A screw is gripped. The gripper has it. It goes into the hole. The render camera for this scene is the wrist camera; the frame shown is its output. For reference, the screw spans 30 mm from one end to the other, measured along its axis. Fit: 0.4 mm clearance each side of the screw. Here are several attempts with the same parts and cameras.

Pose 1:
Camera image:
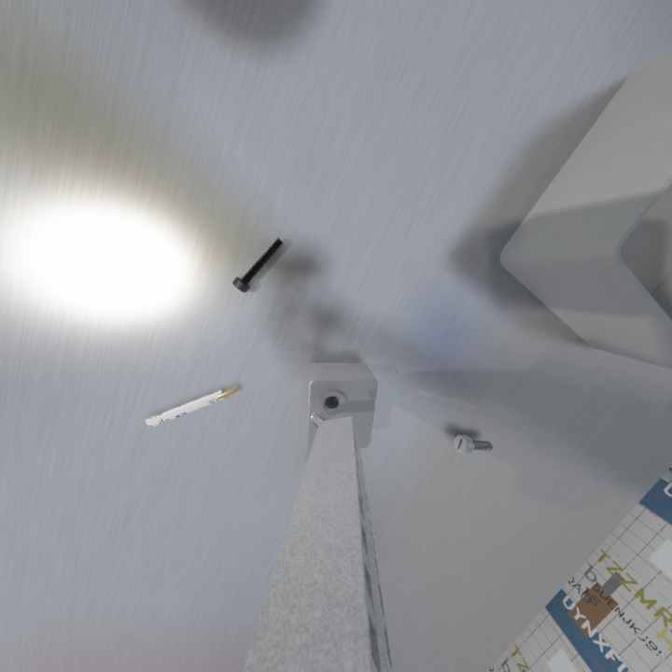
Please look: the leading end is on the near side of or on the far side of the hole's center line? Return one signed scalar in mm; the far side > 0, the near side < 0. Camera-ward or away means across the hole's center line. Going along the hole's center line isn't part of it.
+0.7

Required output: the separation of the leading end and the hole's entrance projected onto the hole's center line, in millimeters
8.4

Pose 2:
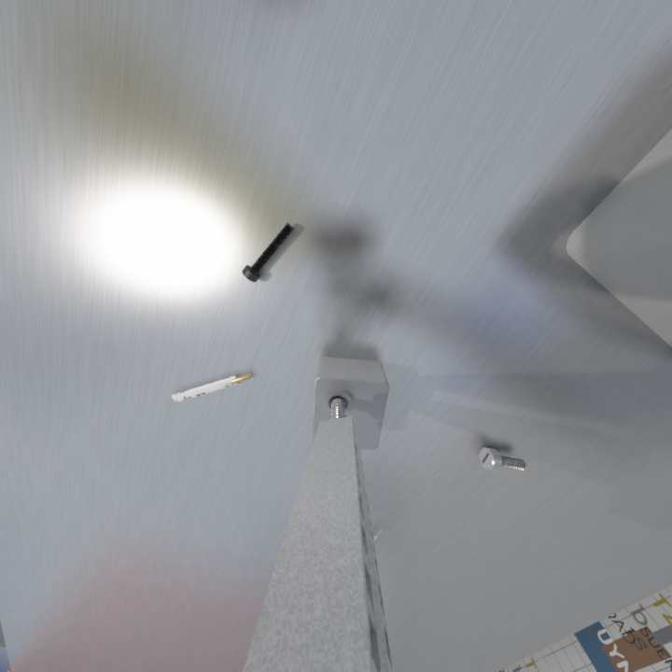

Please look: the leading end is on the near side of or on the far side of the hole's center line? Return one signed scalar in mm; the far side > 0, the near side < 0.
0.0

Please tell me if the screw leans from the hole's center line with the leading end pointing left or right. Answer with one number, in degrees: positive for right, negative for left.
0

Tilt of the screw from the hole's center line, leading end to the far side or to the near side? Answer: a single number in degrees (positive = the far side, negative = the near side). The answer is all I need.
0

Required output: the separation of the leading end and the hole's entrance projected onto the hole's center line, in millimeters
0.2

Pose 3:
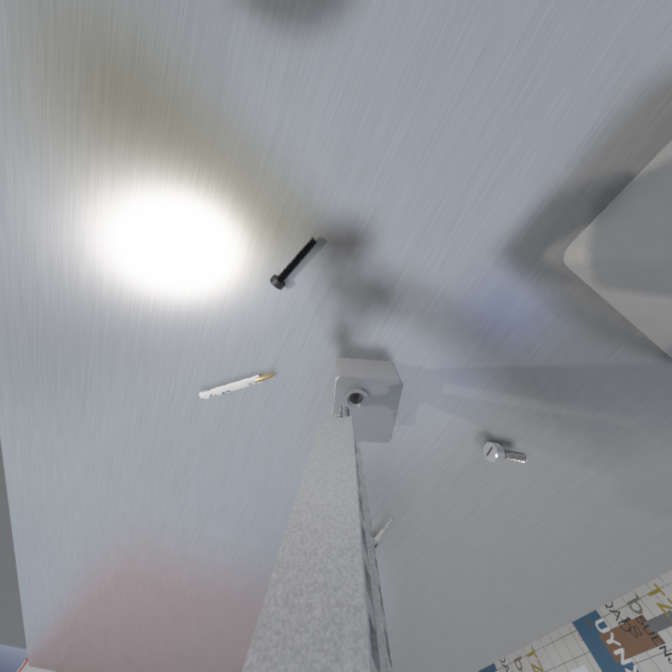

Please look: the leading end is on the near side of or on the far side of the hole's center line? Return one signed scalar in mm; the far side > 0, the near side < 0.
-2.0

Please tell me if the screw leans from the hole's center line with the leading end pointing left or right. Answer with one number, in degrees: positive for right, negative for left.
+6

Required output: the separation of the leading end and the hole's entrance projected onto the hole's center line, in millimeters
12.6

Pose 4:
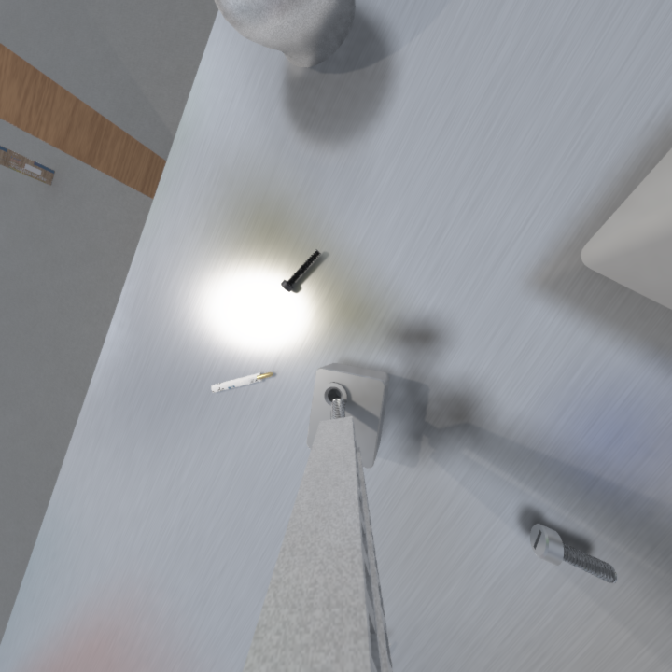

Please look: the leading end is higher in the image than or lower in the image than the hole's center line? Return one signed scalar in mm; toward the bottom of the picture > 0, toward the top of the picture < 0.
+3.4

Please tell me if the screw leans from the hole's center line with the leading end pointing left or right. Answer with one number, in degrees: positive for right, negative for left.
-16

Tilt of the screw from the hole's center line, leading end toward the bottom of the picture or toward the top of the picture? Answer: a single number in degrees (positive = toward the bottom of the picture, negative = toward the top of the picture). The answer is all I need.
-22

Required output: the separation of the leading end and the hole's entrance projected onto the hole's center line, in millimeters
1.8

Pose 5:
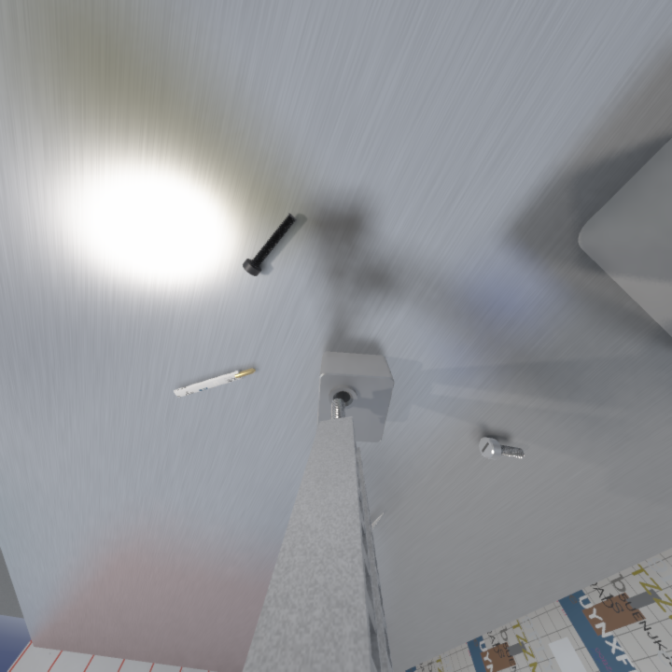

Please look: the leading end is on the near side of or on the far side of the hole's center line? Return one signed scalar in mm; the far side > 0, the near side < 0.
+2.5

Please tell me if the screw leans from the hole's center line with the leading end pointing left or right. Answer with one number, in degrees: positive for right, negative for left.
+1

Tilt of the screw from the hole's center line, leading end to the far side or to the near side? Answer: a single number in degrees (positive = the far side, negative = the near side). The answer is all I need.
+3

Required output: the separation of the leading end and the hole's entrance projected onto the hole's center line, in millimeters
1.2

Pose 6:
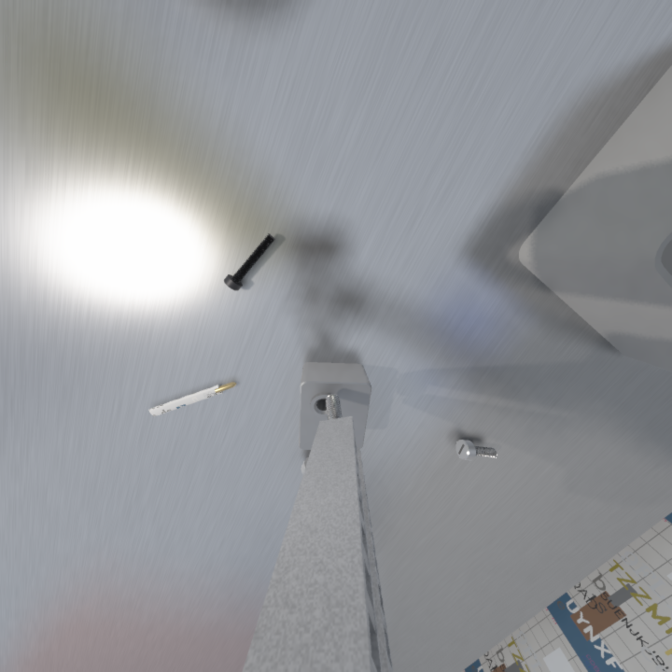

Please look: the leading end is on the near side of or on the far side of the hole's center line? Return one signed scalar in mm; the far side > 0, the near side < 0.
-8.1

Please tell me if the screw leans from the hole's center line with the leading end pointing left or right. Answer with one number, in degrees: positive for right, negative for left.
-1

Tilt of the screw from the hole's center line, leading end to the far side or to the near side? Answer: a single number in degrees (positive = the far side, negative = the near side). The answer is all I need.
-9

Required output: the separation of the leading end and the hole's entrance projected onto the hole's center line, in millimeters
4.3
